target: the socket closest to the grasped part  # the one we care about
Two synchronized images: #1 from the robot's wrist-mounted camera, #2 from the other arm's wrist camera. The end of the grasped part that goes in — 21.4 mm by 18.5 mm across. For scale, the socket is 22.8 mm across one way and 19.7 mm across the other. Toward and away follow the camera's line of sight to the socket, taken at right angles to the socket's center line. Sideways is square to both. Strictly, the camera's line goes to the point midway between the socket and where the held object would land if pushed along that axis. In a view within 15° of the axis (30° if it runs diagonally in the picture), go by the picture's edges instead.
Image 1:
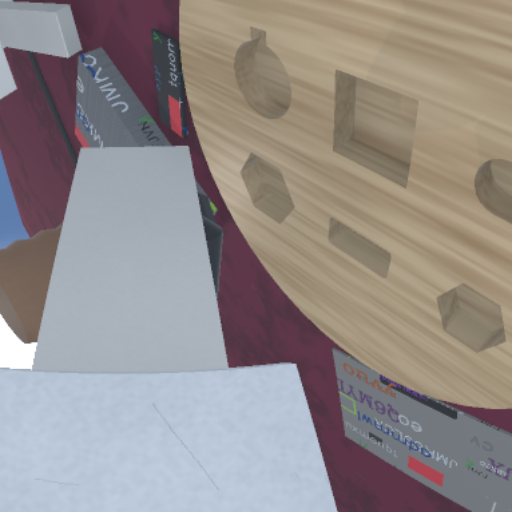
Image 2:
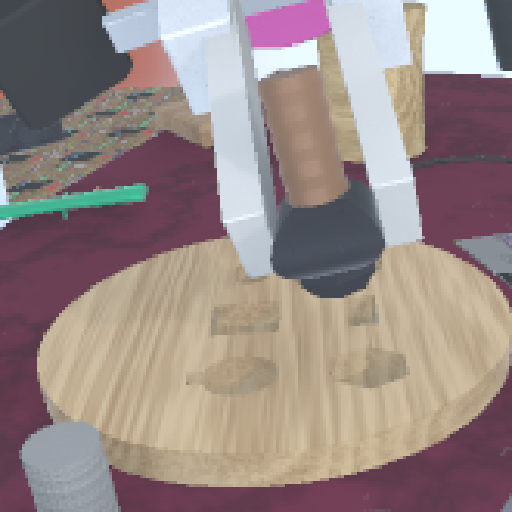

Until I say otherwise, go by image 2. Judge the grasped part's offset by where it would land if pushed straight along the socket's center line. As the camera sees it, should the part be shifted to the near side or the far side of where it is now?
the far side
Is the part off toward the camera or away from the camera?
toward the camera
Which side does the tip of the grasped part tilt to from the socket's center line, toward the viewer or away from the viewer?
Toward
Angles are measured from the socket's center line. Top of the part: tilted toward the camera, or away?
Away
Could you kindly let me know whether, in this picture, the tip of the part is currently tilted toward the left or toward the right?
The tip is tilted toward the right.
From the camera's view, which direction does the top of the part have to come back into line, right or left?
Right
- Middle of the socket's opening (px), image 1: [266, 189]
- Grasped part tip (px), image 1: [197, 209]
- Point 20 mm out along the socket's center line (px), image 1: [210, 222]
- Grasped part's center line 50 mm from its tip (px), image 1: [18, 291]
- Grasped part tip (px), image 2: [342, 288]
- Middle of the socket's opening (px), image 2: [368, 366]
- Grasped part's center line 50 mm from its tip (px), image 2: [292, 91]
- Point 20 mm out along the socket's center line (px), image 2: [365, 296]
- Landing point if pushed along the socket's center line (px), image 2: [347, 369]
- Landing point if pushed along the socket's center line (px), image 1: [263, 171]
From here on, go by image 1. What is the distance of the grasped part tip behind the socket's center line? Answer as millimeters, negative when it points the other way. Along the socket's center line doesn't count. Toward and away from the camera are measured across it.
-3.6
